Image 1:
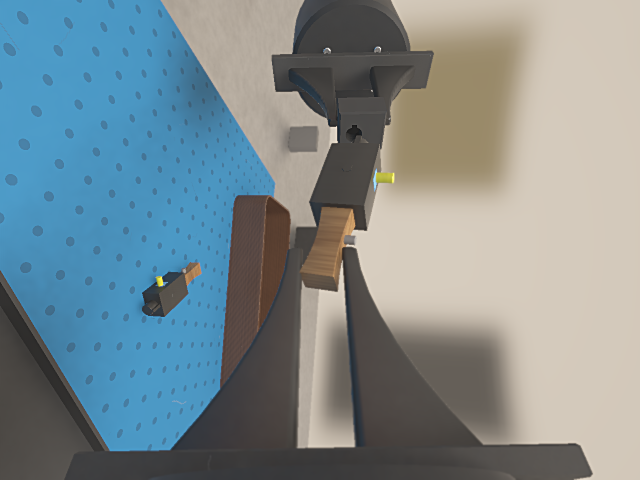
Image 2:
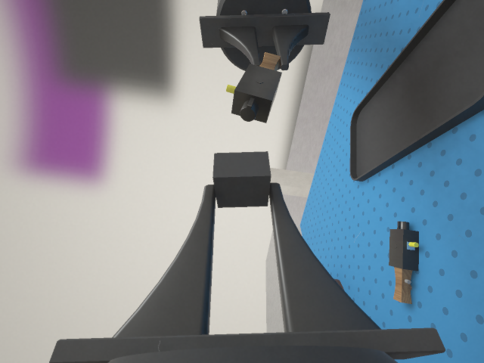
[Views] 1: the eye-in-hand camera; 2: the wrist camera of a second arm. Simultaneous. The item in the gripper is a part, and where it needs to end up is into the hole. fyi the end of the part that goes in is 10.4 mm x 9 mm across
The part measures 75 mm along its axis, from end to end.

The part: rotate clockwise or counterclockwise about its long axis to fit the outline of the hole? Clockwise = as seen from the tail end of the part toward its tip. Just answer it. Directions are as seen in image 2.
clockwise
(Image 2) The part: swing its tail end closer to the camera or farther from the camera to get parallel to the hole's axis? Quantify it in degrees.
5° closer
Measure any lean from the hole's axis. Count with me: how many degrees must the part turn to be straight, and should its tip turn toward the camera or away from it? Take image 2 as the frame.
5 degrees, away from the camera.
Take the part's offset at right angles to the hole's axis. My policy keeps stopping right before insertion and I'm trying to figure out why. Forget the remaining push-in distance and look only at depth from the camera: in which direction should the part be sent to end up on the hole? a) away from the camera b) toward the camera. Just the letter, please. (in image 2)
a
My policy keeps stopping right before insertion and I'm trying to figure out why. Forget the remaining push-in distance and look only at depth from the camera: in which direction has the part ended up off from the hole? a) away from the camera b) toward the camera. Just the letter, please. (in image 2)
b
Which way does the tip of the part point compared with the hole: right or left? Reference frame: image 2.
Left
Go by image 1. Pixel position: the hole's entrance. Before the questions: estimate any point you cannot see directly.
(353, 134)
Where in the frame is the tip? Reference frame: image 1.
(360, 145)
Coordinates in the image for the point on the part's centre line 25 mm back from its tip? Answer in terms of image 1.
(349, 182)
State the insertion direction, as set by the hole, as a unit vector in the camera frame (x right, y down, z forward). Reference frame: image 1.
[-0.01, -0.77, 0.64]
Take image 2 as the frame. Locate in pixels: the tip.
(247, 114)
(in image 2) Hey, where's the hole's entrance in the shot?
(249, 169)
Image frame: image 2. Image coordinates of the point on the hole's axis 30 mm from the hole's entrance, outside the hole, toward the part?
(247, 131)
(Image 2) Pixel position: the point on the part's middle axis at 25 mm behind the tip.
(257, 93)
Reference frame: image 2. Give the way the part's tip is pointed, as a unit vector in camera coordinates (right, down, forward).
[-0.25, 0.71, -0.66]
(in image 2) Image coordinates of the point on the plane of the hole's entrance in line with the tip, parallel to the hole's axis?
(249, 151)
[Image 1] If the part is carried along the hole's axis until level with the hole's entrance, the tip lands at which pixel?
(355, 113)
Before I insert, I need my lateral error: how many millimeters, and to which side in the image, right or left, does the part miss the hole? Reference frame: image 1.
2 mm, right
